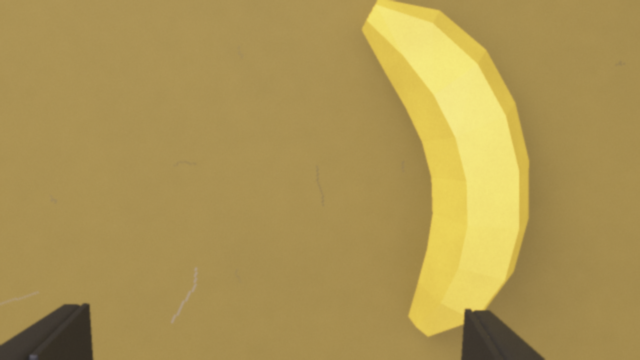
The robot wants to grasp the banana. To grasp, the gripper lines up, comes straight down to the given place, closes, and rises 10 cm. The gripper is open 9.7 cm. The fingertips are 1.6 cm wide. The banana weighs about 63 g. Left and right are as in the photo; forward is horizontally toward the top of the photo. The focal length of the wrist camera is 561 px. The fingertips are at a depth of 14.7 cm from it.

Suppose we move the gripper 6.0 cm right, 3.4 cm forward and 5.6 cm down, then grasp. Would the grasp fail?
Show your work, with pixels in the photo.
Open fingertips: (321, 167) and (599, 171)
Their height above the table: 0.7 cm
Way in: clear.
The fingers overlap it by 2.2 cm from their tips.
Width at the pads: 3.5 cm
Once gripped, the pads press on it about 5° from head-on.
Weight: about 63 g
Center of mass: (461, 171), 0.6 cm horizontally from the middle of where it's gripped
The pads can hold that.
Answer: No

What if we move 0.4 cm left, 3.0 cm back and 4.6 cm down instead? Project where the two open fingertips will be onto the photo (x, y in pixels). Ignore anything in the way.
(140, 351) and (414, 355)

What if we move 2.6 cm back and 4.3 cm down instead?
(147, 345) and (427, 348)

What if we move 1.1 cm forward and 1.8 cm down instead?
(114, 268) and (448, 273)
